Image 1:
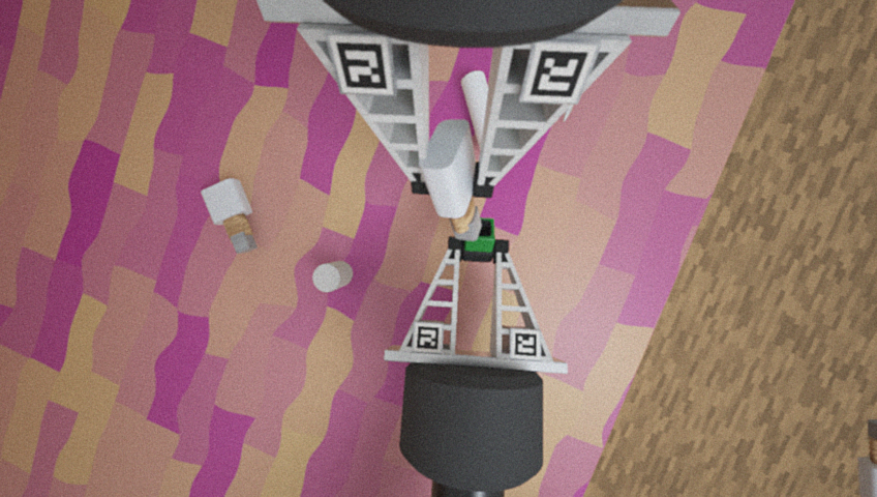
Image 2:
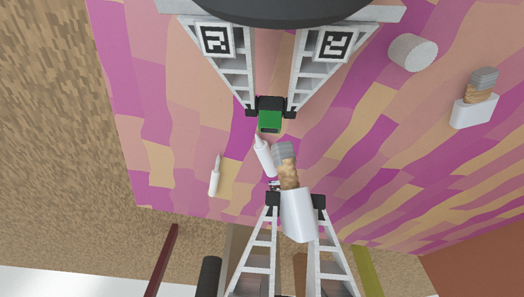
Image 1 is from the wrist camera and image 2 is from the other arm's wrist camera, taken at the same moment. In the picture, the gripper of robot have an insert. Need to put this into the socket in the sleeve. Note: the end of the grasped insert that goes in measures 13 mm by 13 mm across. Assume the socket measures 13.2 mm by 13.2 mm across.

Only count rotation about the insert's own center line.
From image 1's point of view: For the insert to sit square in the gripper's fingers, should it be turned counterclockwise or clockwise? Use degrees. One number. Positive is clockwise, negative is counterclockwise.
-15
